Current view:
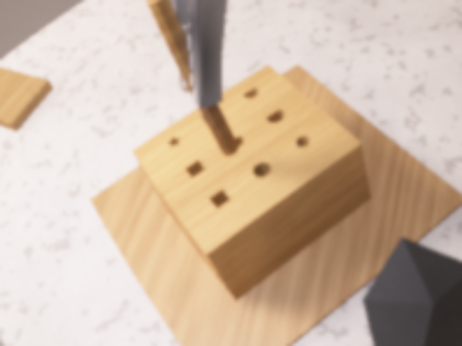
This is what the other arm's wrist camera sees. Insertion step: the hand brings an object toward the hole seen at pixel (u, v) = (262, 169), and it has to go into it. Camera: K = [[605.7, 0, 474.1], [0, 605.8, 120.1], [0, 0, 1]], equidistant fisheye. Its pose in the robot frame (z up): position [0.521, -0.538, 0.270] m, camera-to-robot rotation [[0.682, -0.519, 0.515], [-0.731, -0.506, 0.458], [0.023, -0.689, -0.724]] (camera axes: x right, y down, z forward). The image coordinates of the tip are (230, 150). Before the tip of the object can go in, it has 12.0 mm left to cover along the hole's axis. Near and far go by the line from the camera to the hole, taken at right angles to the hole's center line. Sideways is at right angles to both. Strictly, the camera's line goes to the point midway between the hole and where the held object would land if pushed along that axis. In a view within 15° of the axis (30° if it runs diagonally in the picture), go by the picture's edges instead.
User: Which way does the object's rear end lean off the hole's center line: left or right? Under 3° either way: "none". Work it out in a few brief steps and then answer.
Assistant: Tip at (230, 150)
50 mm back along its center line: (190, 70)
If it were straight, that would be at (200, 71)
The difference has a component of 9.8 px left
At about 2.31 px/mm, that's 9.8 / 2.31 = 4.2 mm
Its rear end leans asin(4.2 / 50) = 5° that way, so its tip points right
Answer: Left
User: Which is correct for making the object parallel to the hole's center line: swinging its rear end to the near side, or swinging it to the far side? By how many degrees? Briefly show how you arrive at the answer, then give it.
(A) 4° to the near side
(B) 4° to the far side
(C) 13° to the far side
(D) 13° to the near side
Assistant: Tip at (230, 150)
50 mm back along its center line: (190, 70)
If it were straight, that would be at (200, 71)
The difference has a component of 5.2 px to the far side
At about 1.42 px/mm, that's 5.2 / 1.42 = 3.7 mm
Its rear end leans asin(3.7 / 50) = 4° that way, so its tip points to the near side
Answer: A
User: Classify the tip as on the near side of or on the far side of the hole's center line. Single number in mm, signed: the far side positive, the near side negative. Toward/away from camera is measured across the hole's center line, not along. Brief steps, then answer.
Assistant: Tip at (230, 150), hole at (262, 169)
Gap along the axis ≈ 12.0 mm
Pushed straight in, it lands at (237, 166)
Its miss has a component of 12.5 px to the far side
Scale that way ≈ 1.51 px/mm
Offset = 12.5 / 1.51 = 8.3 mm
Answer: +8.3
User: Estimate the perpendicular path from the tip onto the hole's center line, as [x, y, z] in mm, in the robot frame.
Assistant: [8.0, -11.0, 0.0]
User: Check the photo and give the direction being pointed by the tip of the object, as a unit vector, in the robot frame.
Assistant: [0.06, -0.09, -0.99]
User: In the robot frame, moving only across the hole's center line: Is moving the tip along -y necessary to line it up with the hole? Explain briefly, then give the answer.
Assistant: Move right ≈ 10.8 mm, along [0.96, -0.28, 0.00]
Move to the far side ≈ -8.2 mm, along [0.28, 0.96, 0.00]
y: 10.8 × -0.28 + -8.2 × 0.96 = -10.9 mm
Answer: Yes
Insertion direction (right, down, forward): [-0.02, 0.69, 0.72]
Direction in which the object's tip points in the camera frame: [0.09, 0.70, 0.71]
